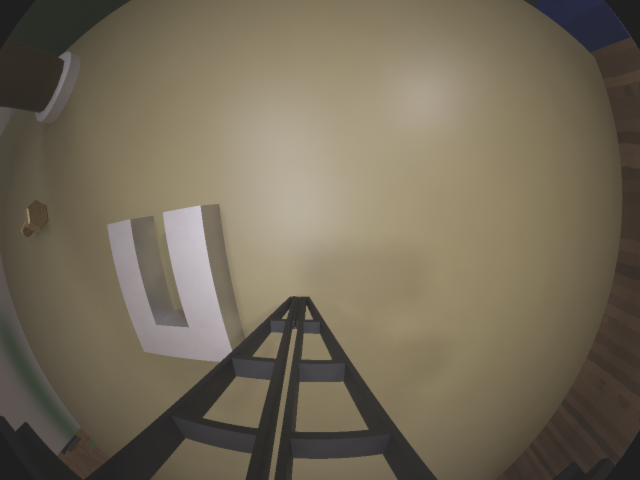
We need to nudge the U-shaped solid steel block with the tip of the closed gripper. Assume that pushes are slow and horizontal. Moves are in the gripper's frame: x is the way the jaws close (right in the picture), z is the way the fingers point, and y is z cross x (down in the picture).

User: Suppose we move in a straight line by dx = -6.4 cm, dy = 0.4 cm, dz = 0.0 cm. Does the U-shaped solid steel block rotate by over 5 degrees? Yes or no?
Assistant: No

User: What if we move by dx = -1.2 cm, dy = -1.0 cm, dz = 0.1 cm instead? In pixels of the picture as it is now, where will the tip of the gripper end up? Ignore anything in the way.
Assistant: (278, 283)
